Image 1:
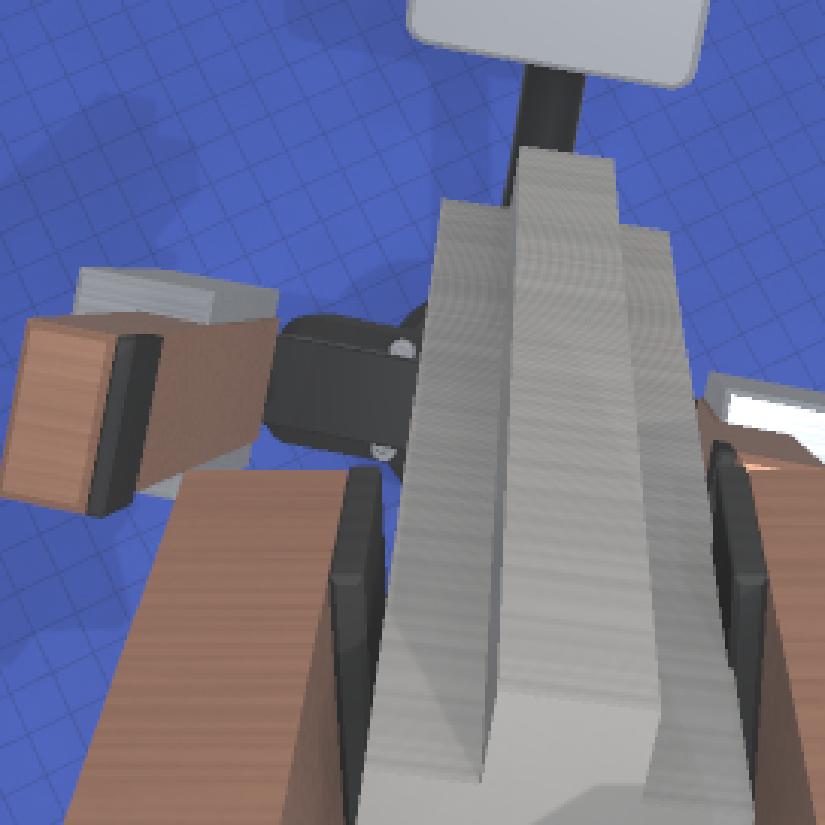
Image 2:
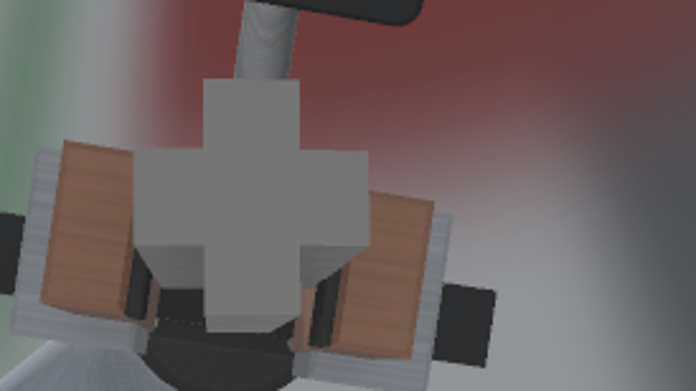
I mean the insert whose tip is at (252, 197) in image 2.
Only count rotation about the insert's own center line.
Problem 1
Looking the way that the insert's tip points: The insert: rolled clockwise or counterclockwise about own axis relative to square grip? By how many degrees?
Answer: 8.8° clockwise

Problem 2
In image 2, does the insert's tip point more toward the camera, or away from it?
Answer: Toward
